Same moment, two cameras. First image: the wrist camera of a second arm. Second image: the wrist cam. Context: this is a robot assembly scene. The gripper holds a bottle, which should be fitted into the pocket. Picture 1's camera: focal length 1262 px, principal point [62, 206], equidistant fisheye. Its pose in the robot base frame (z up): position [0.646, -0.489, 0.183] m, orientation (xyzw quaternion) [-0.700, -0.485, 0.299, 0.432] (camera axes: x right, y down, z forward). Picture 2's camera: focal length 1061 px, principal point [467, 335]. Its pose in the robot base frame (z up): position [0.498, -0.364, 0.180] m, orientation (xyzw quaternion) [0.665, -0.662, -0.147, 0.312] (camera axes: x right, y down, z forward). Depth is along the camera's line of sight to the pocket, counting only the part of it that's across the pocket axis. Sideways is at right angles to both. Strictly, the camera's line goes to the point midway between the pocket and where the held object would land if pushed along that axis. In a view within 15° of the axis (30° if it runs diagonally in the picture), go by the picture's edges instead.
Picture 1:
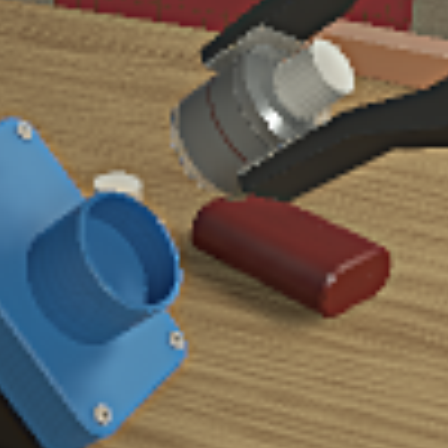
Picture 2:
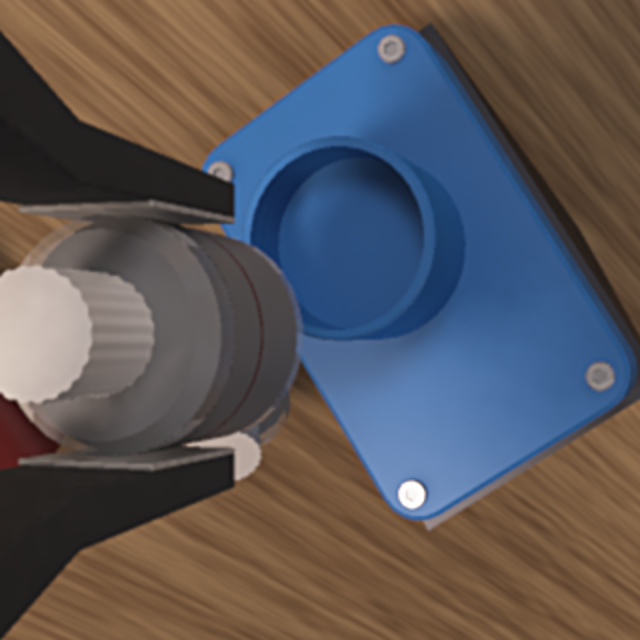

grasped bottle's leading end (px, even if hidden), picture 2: [213, 336]
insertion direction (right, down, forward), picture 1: [-0.61, 0.45, 0.65]
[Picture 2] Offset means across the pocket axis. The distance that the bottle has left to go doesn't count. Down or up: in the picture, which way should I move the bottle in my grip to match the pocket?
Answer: up
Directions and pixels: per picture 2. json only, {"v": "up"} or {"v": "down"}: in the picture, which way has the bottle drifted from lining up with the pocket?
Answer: {"v": "down"}
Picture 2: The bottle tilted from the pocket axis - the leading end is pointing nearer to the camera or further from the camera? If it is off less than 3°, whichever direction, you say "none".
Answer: none
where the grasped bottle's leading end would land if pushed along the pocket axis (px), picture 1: [143, 197]
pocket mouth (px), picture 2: [335, 238]
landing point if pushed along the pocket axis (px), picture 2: [282, 335]
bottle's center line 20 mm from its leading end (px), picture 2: [137, 335]
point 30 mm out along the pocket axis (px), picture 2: [252, 218]
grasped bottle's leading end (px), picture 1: [208, 152]
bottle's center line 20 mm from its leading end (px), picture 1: [268, 111]
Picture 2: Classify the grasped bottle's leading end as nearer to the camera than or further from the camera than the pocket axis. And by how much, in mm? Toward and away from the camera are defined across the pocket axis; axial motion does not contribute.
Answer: 7.1 mm further
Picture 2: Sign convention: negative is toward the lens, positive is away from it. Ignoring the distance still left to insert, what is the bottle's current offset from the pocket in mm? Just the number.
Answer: 7.1
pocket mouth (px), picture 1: [131, 249]
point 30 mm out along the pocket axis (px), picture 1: [219, 191]
